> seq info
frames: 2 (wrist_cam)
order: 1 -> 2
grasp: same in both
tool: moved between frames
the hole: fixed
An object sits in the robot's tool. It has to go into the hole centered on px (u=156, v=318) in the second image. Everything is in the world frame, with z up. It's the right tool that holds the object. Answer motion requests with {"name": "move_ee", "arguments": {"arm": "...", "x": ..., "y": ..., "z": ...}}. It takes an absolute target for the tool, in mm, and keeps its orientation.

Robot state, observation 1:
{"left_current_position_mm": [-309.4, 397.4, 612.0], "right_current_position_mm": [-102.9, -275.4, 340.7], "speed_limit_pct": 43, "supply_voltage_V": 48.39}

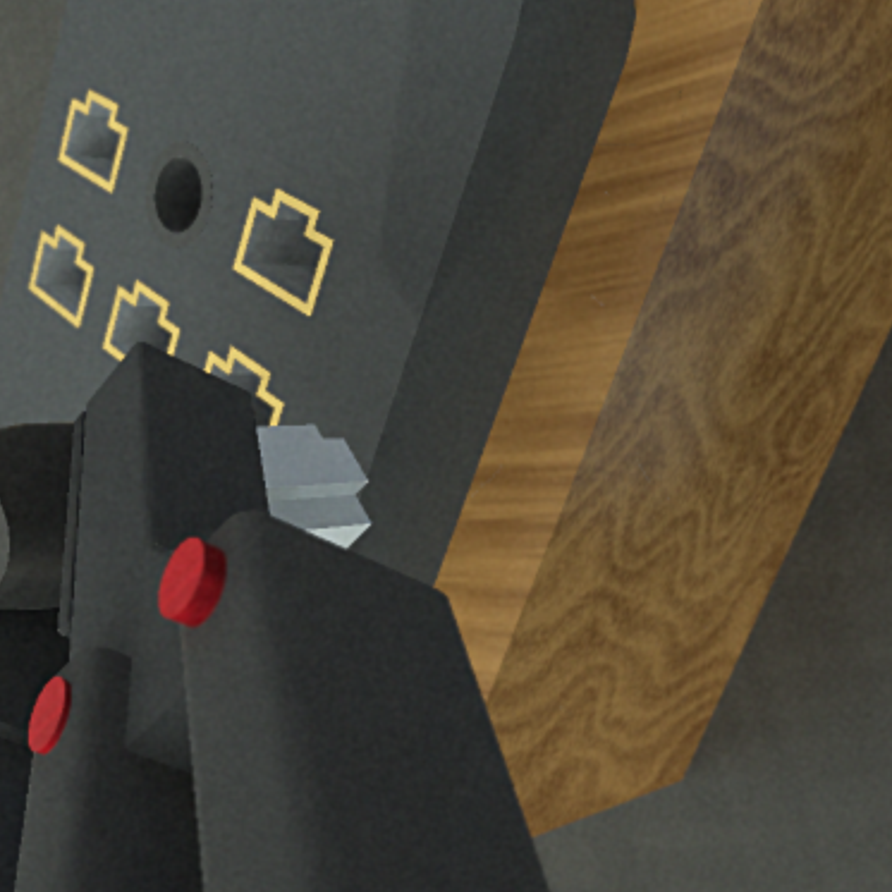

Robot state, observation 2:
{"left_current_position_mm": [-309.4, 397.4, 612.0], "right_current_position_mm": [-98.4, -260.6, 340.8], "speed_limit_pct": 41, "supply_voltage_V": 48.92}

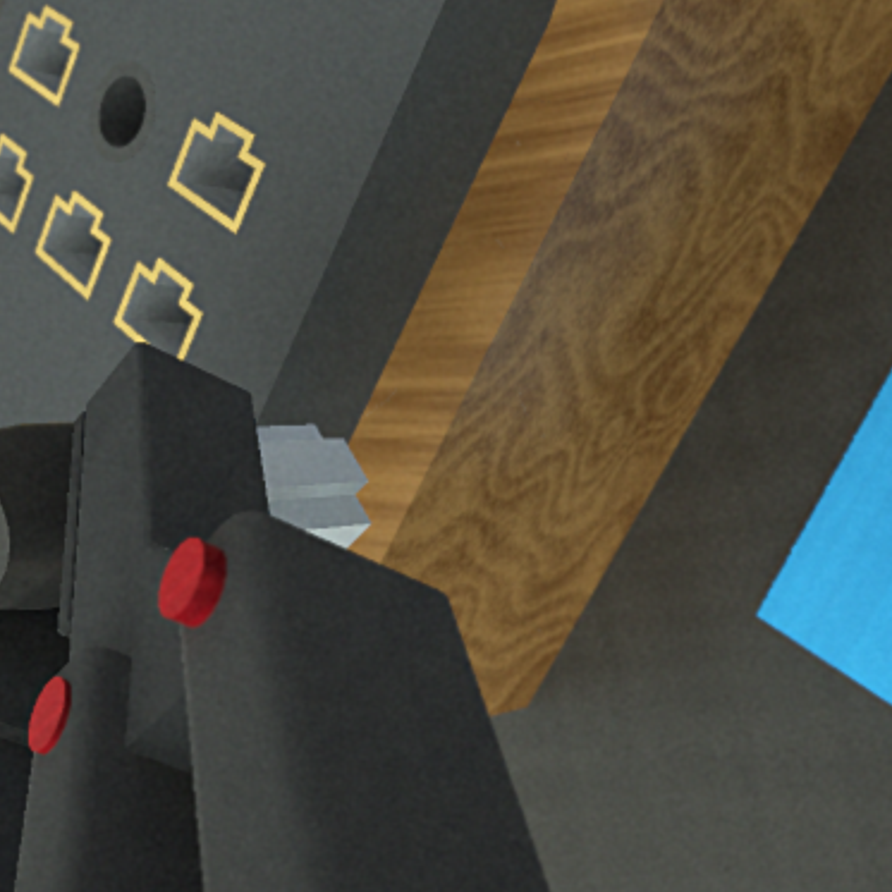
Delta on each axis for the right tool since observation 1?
[4.5, 14.8, 0.1]

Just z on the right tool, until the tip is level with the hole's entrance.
{"name": "move_ee", "arguments": {"arm": "right", "x": -98.4, "y": -260.6, "z": 330.3}}

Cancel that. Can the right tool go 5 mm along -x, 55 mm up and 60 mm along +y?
{"name": "move_ee", "arguments": {"arm": "right", "x": -103.4, "y": -200.6, "z": 395.8}}
